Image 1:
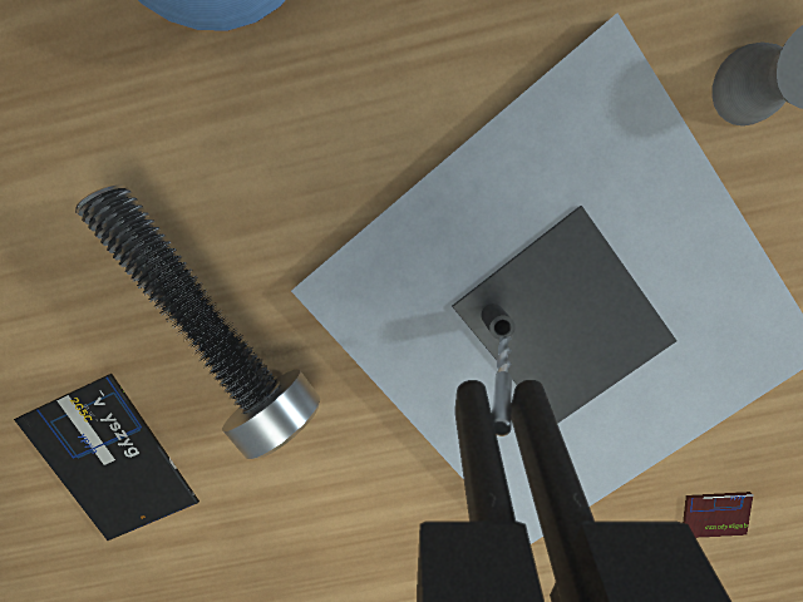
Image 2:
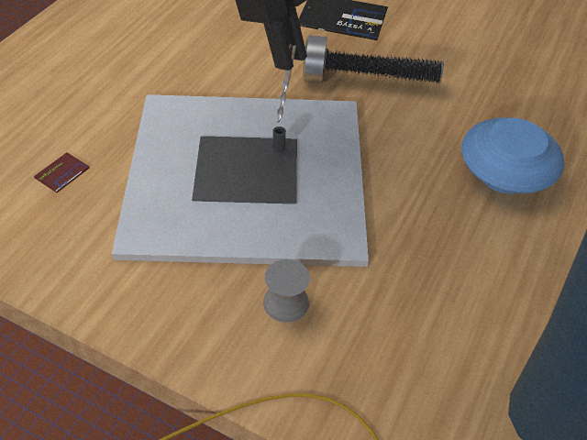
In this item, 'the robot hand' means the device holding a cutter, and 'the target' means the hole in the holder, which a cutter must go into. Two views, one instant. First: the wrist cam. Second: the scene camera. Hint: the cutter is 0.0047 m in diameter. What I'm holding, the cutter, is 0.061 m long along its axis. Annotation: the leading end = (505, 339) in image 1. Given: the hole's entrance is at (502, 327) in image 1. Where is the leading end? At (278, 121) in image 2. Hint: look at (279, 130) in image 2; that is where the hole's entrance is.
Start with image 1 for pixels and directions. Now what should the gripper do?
Swing the cutter's tail end 14° to the right, pivoting on its leading end. Move the cutter 1 mm to the right and 2 mm toward the top of the picture. Then guide it straight in.
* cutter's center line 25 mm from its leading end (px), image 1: (504, 366)
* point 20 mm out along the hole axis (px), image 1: (516, 346)
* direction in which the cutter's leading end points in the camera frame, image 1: [0.25, -0.25, 0.93]
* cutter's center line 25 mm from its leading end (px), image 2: (284, 91)
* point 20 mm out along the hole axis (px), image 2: (279, 110)
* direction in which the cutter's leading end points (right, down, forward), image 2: [-0.18, 0.77, 0.61]
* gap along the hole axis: 8 mm
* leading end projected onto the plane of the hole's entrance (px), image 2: (278, 129)
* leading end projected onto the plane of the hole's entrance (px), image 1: (500, 332)
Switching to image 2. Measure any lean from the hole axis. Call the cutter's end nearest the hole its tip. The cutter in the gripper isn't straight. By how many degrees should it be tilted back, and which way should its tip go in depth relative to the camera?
12°, tip away from the camera
